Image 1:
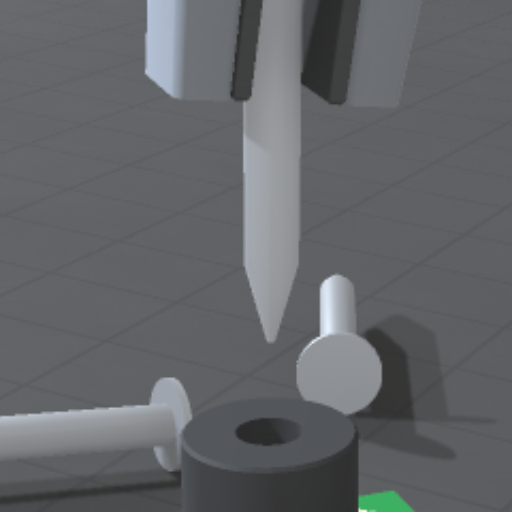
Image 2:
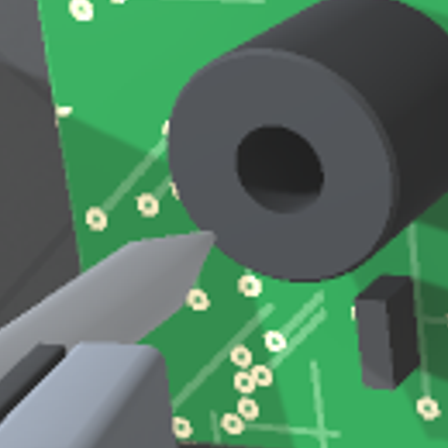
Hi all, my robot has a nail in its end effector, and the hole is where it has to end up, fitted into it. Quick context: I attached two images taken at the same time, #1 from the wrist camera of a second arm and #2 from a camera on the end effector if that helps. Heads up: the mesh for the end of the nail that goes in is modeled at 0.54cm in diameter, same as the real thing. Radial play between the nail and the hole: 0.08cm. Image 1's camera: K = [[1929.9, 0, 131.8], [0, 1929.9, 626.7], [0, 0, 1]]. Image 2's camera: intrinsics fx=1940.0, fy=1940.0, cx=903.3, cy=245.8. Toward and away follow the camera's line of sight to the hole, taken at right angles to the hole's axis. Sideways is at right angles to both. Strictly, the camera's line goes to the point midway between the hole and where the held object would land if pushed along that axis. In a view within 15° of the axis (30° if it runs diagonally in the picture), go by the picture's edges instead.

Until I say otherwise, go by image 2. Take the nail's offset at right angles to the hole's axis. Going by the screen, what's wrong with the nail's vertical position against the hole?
It's low
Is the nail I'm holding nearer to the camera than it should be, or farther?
It's farther than it should be.
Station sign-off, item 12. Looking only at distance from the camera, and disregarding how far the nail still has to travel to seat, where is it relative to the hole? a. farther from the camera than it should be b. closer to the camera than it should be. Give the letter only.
a
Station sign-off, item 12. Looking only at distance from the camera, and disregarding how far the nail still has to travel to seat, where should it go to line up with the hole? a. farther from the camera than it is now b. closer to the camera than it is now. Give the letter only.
b
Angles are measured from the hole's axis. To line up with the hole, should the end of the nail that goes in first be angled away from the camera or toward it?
toward
